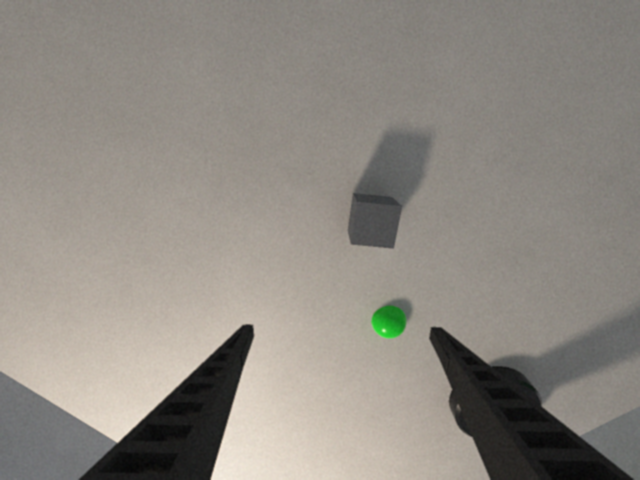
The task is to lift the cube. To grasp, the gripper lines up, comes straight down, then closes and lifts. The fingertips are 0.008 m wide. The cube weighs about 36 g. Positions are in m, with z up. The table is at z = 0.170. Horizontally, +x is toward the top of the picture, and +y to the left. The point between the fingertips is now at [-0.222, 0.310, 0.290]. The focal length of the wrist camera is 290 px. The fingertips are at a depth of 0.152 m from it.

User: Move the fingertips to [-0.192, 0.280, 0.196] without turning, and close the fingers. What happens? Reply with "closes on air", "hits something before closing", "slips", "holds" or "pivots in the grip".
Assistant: holds

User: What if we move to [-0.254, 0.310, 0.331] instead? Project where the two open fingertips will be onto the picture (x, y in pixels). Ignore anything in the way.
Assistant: [238, 453] and [452, 457]

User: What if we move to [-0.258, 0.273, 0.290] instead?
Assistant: [322, 384] and [485, 386]

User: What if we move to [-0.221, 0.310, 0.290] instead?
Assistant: [253, 329] and [429, 331]

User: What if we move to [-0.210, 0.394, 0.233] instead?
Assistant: [151, 263] and [282, 264]
